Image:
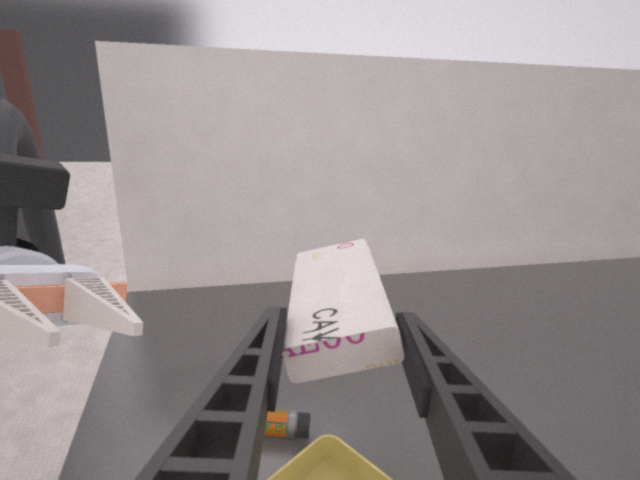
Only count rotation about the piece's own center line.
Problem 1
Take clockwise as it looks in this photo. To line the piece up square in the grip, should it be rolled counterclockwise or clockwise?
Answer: clockwise
